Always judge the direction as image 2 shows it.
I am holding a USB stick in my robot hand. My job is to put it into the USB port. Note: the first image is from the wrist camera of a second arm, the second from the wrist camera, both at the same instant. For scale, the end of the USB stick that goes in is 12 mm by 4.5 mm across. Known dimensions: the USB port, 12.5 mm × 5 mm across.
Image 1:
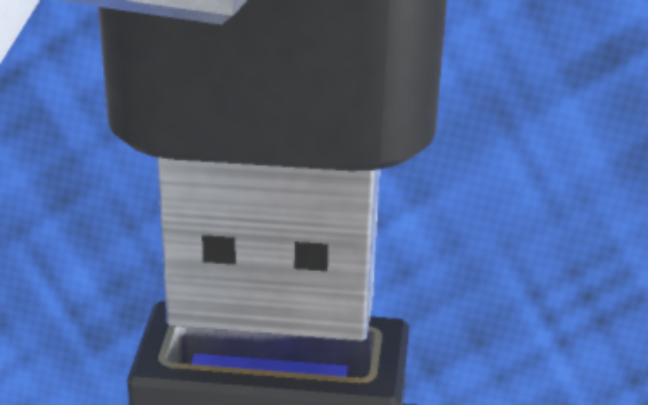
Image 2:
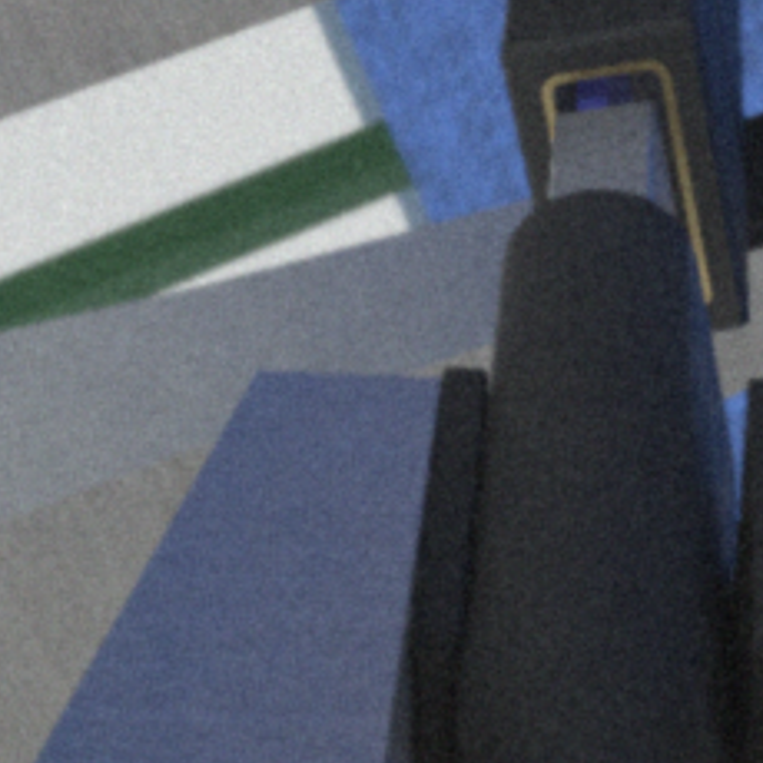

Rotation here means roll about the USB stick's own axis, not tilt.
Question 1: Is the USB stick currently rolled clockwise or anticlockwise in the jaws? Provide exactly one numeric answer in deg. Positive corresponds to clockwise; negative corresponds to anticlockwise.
-11.9
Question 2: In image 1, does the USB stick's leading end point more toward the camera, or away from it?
away
